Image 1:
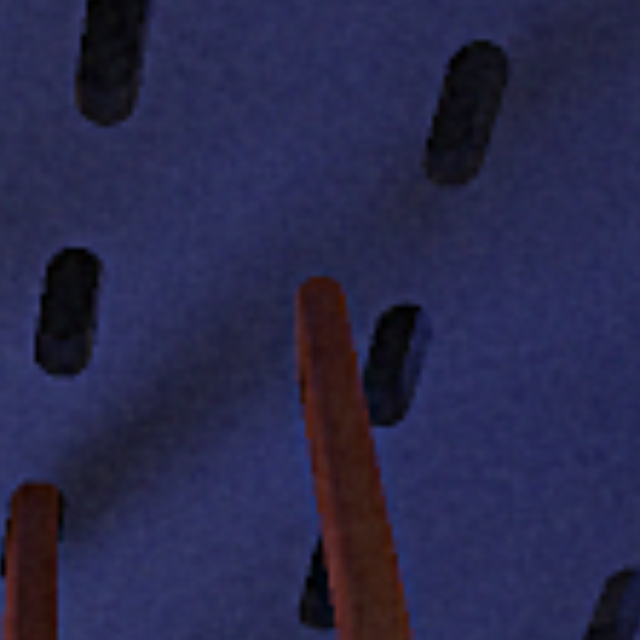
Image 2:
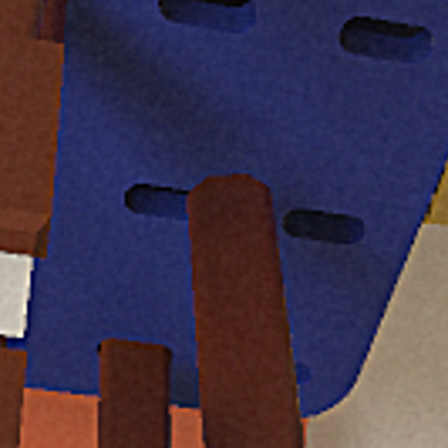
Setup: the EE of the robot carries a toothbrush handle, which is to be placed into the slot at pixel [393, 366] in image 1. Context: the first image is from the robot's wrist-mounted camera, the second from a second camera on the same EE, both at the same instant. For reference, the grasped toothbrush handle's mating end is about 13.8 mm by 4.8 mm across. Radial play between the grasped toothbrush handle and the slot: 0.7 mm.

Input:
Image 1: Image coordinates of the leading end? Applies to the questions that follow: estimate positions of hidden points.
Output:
(317, 320)
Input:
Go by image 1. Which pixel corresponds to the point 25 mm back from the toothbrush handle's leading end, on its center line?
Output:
(340, 451)
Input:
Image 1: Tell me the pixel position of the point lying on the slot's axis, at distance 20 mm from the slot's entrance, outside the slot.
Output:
(414, 470)
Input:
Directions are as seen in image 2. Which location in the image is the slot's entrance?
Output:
(167, 203)
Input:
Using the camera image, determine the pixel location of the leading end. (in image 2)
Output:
(227, 182)
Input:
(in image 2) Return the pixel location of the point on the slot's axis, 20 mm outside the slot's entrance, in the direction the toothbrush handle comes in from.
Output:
(168, 276)
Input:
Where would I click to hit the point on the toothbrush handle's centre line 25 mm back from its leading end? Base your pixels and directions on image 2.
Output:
(237, 280)
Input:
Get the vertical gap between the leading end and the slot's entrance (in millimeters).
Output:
7.6
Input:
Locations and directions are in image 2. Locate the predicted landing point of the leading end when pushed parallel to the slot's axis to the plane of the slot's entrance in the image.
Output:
(226, 155)
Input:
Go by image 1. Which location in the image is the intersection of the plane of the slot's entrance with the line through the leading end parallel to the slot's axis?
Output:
(311, 282)
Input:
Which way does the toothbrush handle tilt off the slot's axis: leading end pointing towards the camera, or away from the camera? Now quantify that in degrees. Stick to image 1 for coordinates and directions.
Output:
1° away
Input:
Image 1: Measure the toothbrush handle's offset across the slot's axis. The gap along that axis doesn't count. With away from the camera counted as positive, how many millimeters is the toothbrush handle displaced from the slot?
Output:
-11.7 mm
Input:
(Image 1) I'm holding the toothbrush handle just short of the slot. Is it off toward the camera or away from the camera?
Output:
It's off toward the camera.
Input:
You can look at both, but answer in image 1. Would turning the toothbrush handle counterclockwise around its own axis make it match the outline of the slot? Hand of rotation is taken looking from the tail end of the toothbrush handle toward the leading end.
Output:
no
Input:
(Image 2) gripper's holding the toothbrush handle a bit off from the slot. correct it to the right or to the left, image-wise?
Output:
to the left
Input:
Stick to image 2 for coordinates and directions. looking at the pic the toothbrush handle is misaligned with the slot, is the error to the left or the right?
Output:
to the right
